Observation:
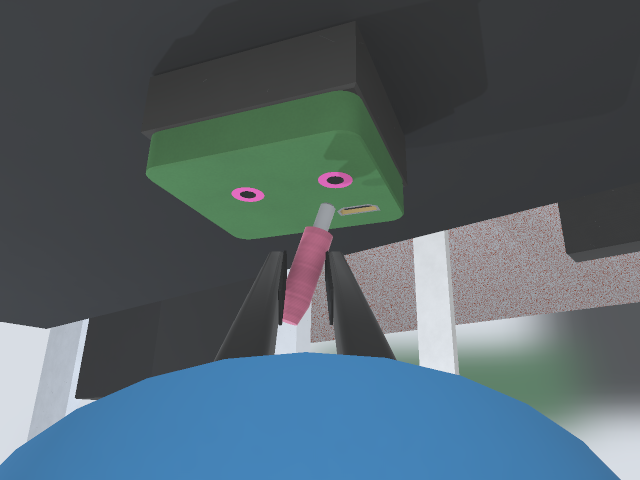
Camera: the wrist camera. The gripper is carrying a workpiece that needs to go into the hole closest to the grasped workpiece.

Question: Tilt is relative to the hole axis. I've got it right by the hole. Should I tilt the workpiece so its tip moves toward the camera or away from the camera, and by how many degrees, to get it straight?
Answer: Tip away from the camera, 2°
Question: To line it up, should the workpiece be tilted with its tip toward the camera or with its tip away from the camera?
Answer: Tilt it 2° with its tip away from the camera.
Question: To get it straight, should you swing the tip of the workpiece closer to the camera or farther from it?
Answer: farther
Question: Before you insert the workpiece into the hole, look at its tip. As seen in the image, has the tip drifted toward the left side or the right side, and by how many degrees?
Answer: The right side, 17 degrees
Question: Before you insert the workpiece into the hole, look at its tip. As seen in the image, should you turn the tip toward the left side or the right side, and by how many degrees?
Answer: The left side, 17 degrees
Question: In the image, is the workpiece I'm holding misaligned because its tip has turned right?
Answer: Yes
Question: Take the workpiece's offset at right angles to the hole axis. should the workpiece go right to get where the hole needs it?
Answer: yes
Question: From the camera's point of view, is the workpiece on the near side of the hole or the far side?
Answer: The far side.
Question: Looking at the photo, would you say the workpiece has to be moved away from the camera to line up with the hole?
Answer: No
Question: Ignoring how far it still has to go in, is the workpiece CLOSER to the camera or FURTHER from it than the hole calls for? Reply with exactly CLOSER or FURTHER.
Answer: FURTHER
